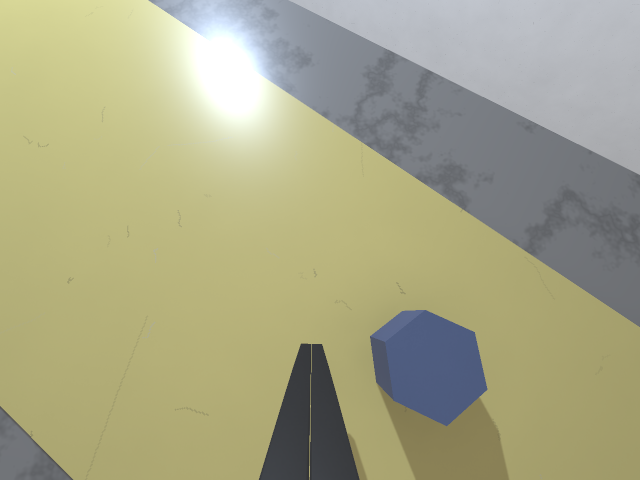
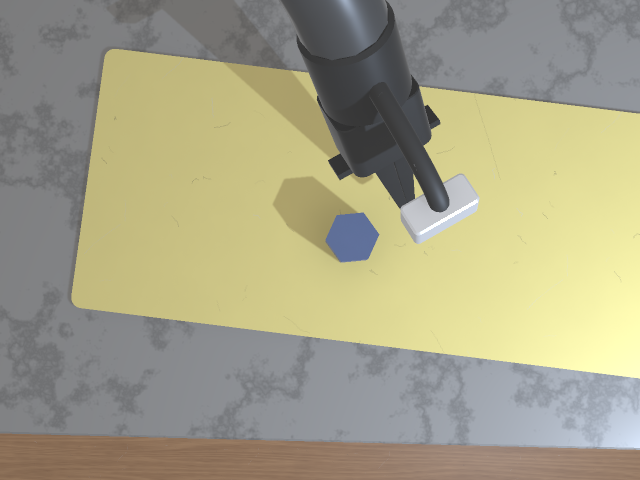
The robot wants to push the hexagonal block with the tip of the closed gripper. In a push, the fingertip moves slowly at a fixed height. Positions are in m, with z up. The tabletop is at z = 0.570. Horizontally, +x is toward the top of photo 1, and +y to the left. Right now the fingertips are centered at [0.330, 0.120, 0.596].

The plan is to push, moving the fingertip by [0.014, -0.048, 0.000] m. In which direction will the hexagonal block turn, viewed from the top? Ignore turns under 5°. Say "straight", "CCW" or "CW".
CW

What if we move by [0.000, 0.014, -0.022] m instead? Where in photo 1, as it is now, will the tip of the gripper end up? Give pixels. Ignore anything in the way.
[282, 350]

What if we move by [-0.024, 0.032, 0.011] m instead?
[222, 430]
